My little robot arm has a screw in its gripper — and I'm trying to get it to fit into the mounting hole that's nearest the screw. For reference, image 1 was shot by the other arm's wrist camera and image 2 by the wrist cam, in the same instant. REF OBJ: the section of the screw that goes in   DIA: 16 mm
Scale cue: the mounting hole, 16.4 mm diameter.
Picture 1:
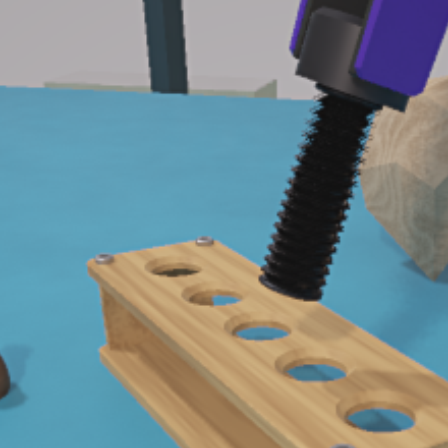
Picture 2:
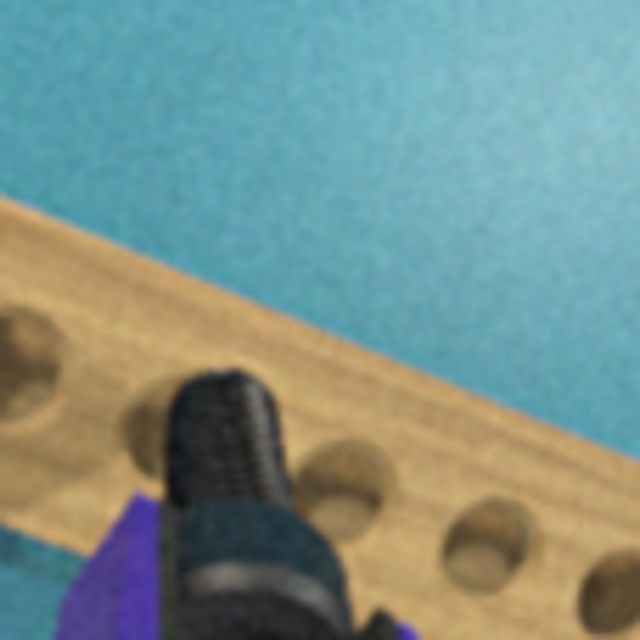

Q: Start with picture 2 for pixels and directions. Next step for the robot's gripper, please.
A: Swing the screw's rear end 10° right and 17° up in the image, pivoting on its leading end. Shift the screw 2.0 mm left and 7.4 mm down in the image. Then slide it straight in.
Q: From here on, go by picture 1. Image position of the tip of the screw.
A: [289, 289]
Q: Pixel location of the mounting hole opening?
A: [315, 363]
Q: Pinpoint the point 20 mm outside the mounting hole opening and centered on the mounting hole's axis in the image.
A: [315, 287]
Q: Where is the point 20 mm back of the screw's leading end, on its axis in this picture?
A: [315, 205]
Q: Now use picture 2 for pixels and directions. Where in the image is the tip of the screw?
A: [222, 415]
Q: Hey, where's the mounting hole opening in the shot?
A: [180, 439]
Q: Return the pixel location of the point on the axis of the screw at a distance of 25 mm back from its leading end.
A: [228, 507]
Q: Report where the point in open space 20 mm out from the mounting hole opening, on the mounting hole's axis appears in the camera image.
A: [206, 466]
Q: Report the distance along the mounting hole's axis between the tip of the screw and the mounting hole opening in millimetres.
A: 21.3 mm
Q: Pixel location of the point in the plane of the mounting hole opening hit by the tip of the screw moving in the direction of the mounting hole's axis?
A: [193, 391]
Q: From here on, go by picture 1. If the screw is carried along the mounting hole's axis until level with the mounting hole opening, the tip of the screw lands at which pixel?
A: [290, 372]
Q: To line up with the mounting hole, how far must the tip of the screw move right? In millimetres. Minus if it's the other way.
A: 6.0
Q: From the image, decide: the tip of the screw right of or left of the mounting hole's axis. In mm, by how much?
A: Left, 6.0 mm
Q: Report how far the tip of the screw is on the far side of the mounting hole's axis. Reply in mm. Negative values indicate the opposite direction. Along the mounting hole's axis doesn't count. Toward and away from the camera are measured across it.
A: -4.7
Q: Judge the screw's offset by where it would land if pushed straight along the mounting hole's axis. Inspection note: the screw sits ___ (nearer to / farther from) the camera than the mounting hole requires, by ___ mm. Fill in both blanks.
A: Nearer to, 4.7 mm
